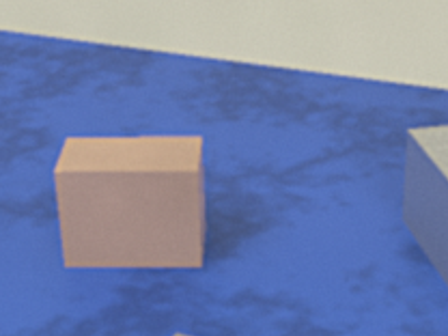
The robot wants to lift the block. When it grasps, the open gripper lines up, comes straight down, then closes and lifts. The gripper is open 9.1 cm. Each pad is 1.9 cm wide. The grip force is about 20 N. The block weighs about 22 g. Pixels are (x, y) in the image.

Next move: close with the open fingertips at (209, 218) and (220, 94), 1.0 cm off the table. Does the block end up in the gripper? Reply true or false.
false
